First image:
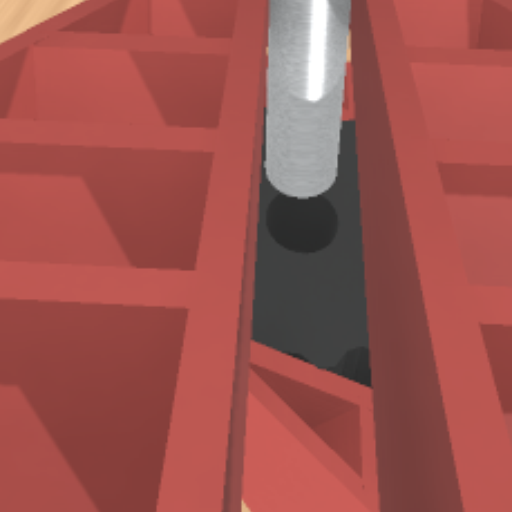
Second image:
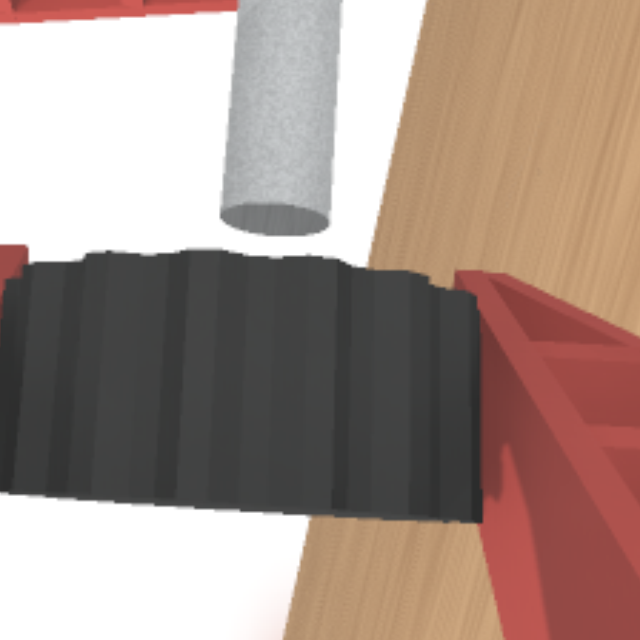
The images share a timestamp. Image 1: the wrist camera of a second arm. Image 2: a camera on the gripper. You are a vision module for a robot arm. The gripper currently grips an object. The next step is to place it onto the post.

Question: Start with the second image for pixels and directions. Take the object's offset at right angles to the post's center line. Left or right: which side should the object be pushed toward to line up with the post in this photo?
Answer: right
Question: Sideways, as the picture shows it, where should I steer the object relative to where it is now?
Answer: Further right
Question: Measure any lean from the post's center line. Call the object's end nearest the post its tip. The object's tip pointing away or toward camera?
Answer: toward
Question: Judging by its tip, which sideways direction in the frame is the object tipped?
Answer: Left
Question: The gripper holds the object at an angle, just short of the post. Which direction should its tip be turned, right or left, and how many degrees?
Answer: Right, 2 degrees
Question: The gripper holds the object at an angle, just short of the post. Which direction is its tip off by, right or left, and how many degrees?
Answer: Left, 2 degrees
